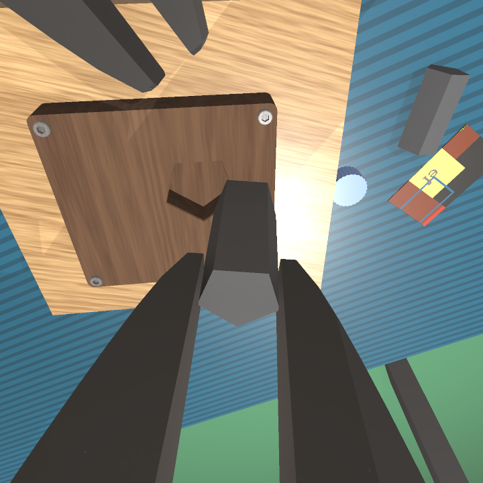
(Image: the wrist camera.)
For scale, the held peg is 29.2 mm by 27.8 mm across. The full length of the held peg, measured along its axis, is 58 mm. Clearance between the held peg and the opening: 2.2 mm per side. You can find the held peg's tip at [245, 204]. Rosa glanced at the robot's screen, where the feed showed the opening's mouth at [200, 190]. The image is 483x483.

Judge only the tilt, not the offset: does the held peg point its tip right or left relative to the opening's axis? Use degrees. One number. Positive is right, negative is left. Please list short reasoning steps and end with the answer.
Tip at [245, 204]
50 mm back along its center line: [240, 281]
If it were straight, that would be at [259, 279]
The difference has a component of 18.7 px left
At about 2.77 px/mm, that's 18.7 / 2.77 = 6.8 mm
Its back end leans asin(6.8 / 50) = 8° that way, so its tip points right
Answer: 8

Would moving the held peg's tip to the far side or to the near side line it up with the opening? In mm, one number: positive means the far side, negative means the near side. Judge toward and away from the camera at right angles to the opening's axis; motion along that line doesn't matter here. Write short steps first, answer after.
Tip at [245, 204], opening at [200, 190]
Gap along the axis ≈ 13.8 mm
Pushed straight in, it lands at [242, 189]
Its miss has a component of 3.3 px to the far side
Scale that way ≈ 1.79 px/mm
Offset = 3.3 / 1.79 = 1.8 mm
Answer: -1.8

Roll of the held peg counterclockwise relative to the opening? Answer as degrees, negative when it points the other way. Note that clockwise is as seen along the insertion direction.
-4

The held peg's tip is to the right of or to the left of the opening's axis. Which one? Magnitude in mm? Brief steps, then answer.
Tip at [245, 204], opening at [200, 190]
Gap along the axis ≈ 13.8 mm
Pushed straight in, it lands at [242, 189]
Its miss has a component of 42.3 px right
Scale that way ≈ 2.05 px/mm
Offset = 42.3 / 2.05 = 20.6 mm
Answer: 20.6 mm right
